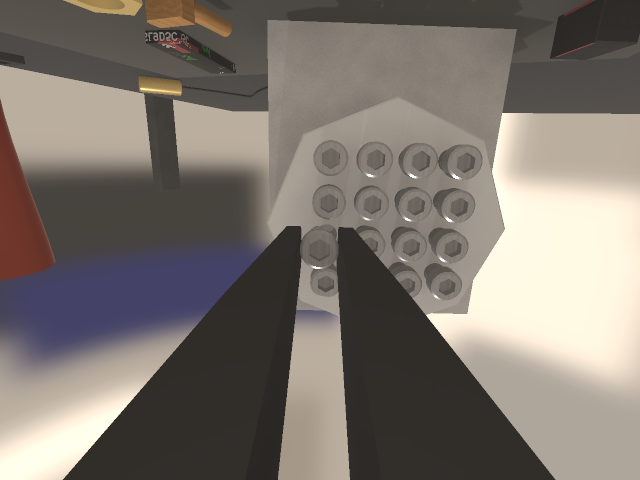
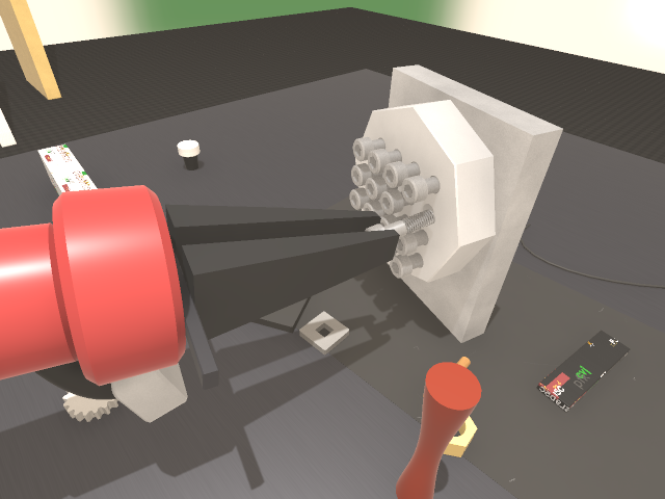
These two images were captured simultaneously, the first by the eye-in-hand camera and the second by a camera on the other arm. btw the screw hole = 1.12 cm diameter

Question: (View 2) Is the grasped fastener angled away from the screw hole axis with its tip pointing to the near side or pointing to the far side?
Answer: near side
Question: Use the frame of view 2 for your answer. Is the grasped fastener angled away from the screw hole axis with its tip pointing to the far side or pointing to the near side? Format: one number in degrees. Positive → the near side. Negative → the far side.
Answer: +5
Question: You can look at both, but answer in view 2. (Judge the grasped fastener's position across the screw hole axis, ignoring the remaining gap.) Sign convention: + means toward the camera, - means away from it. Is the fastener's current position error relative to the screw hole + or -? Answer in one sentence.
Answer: The error is +.
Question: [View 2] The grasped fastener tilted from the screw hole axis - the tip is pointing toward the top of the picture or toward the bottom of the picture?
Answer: up
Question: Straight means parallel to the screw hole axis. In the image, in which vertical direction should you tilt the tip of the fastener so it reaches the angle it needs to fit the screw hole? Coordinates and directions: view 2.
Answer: Down
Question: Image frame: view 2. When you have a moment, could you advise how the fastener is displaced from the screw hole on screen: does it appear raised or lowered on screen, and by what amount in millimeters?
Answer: Lowered, 2.9 mm
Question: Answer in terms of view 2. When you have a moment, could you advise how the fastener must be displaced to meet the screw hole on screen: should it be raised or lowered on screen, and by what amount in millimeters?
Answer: Raised, 2.9 mm
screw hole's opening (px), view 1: [326, 234]
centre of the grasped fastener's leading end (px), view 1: [318, 235]
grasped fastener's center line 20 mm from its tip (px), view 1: [318, 241]
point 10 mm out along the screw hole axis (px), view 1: [326, 239]
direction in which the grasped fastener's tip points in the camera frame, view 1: [-0.02, -0.15, 0.99]
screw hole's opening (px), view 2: [428, 212]
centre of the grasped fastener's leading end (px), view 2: [430, 216]
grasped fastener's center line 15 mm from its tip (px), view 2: [410, 224]
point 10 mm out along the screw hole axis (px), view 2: [415, 215]
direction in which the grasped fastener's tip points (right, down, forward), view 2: [0.89, -0.36, 0.28]
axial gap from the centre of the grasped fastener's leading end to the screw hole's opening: 1.8 mm
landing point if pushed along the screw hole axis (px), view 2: [432, 215]
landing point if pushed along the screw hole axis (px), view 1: [318, 234]
